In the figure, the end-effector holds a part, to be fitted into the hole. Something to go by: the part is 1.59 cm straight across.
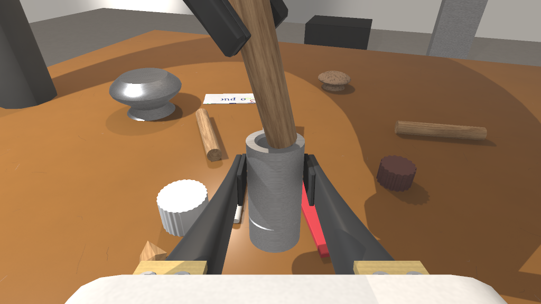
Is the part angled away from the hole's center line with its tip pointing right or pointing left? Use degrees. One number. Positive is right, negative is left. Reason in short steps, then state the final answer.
Tip at (282,138)
50 mm back along its center line: (259,47)
If it were straight, that would be at (284,36)
The difference has a component of 23.6 px left
At about 2.32 px/mm, that's 23.6 / 2.32 = 10.2 mm
Its rear end leans asin(10.2 / 50) = 12° that way, so its tip points right
Answer: 12
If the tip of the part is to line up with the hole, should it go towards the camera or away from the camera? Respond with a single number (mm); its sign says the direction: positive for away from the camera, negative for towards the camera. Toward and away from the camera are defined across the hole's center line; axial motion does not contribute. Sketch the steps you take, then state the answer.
Tip at (282,138), hole at (275,140)
Gap along the axis ≈ 2.8 mm
Pushed straight in, it lands at (282,143)
Its miss has a component of 3.0 px towards the camera
Scale that way ≈ 0.78 px/mm
Offset = 3.0 / 0.78 = 3.8 mm
Answer: 3.8
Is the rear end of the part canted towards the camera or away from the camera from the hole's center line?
towards
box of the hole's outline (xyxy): [257, 133, 293, 147]
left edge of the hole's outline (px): (257,139)
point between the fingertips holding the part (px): (258,36)
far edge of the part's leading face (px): (281,129)
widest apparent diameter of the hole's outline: 36 px
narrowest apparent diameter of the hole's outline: 15 px
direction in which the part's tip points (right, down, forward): [0.21, 0.72, 0.66]
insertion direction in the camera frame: [0.00, 0.89, 0.45]
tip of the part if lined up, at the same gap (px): (275,135)
